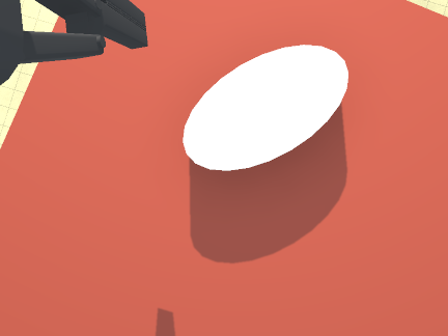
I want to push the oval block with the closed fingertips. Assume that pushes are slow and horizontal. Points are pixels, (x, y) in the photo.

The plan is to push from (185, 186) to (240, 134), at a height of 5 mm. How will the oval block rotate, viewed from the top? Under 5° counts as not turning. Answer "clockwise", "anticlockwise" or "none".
none
